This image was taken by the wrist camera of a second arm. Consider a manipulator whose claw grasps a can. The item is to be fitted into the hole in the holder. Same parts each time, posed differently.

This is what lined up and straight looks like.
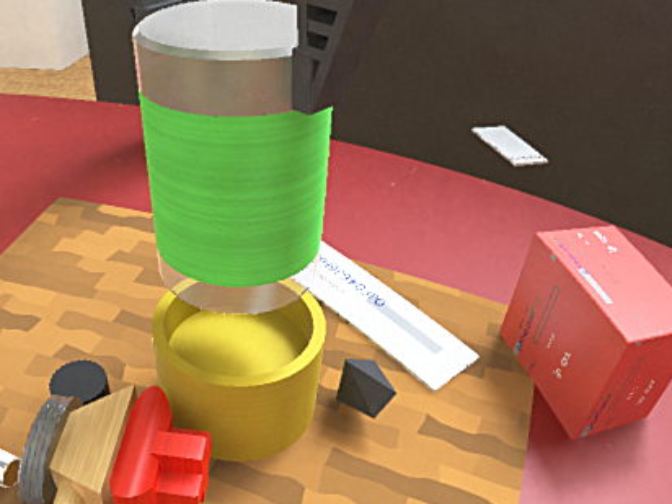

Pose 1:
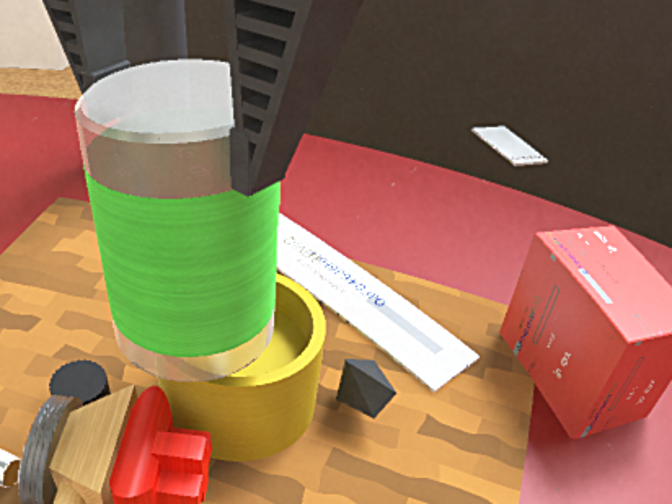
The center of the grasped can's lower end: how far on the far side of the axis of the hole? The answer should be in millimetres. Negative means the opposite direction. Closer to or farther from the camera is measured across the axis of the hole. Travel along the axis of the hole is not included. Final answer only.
-15.9
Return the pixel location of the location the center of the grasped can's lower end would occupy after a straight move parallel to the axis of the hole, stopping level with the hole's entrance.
x=195, y=349
